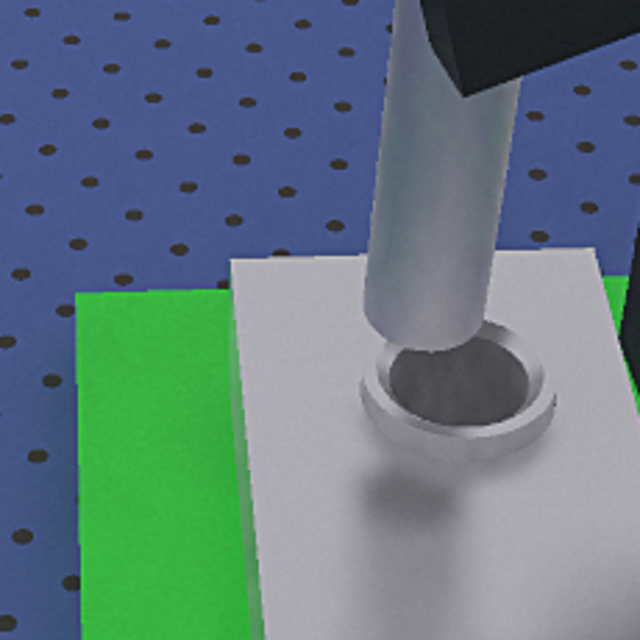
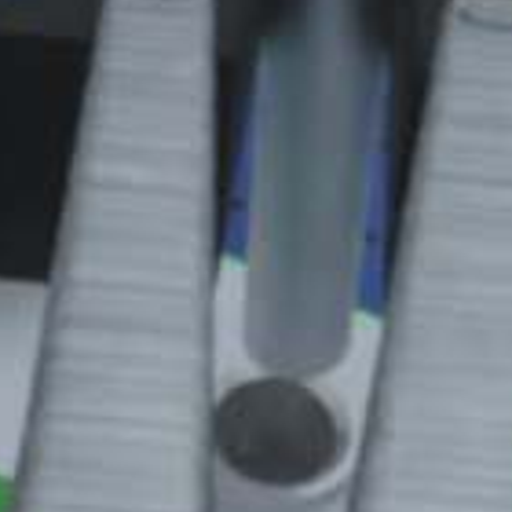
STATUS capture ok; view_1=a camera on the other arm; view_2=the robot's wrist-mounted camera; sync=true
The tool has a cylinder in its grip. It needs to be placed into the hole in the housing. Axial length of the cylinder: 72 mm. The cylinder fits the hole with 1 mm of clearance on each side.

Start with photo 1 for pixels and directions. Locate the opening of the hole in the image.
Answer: [459, 370]
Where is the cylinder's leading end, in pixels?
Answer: [423, 306]
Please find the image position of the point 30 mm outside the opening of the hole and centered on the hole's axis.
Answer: [480, 110]
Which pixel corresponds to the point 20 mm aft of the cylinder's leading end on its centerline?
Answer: [444, 145]
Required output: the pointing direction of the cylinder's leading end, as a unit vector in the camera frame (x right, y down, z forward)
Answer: [0.00, 0.73, 0.68]
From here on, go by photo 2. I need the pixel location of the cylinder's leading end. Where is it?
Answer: [296, 335]
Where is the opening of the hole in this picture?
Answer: [277, 422]
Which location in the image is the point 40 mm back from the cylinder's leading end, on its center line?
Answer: [325, 34]
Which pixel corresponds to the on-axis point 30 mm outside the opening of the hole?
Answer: [330, 222]
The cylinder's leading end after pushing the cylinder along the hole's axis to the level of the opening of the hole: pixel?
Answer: [281, 390]
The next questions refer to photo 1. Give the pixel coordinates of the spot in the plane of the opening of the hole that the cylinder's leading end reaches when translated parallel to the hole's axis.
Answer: [418, 378]
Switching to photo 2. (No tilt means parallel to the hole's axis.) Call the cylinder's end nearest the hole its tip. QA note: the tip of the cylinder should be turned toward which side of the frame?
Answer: Left
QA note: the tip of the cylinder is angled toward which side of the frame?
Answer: Right
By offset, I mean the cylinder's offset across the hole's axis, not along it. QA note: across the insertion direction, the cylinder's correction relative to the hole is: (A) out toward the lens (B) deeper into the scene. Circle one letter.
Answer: A
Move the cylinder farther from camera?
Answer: No
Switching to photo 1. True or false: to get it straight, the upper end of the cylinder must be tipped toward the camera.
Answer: False
